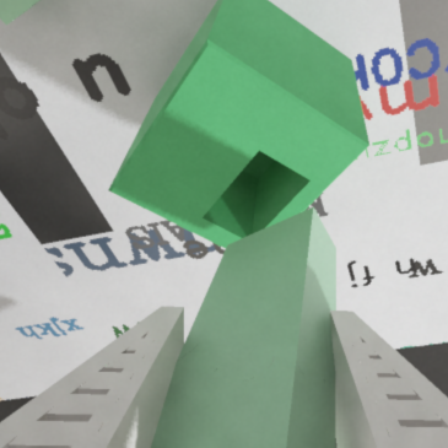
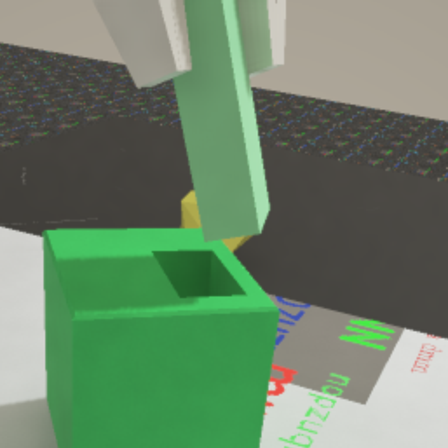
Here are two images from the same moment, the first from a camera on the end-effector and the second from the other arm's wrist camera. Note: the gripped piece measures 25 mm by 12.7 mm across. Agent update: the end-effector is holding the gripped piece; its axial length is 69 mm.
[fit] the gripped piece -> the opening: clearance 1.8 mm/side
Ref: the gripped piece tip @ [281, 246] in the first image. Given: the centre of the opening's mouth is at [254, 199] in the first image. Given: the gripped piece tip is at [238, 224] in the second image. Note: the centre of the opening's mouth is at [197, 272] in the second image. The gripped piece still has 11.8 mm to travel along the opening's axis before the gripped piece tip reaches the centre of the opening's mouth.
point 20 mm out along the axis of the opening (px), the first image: [248, 255]
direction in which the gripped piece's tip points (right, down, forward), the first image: [0.09, -0.31, 0.95]
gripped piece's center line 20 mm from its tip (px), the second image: [223, 137]
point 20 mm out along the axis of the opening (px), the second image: [204, 190]
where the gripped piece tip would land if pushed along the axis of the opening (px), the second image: [233, 271]
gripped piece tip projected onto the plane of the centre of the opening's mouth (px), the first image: [282, 215]
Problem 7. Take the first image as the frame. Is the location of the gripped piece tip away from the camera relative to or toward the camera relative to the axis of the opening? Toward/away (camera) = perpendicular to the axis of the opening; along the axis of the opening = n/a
away
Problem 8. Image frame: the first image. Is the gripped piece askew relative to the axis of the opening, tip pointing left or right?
right
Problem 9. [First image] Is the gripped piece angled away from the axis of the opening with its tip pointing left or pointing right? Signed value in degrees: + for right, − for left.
+6
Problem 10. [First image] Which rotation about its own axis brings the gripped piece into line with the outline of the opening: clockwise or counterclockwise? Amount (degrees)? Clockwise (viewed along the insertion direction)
25° counterclockwise
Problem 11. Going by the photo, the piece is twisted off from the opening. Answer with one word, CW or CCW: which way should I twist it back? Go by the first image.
CCW
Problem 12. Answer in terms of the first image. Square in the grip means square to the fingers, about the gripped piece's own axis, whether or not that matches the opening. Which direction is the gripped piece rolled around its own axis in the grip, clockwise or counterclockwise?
counterclockwise
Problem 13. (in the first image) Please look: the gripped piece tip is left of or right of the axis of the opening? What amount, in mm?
7.9 mm right
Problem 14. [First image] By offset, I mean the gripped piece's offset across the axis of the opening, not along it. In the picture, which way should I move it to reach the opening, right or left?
left
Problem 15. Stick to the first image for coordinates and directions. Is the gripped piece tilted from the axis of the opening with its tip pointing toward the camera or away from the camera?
away
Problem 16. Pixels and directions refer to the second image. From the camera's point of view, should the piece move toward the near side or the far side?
Toward the near side.
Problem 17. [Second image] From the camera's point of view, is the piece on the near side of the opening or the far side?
The far side.
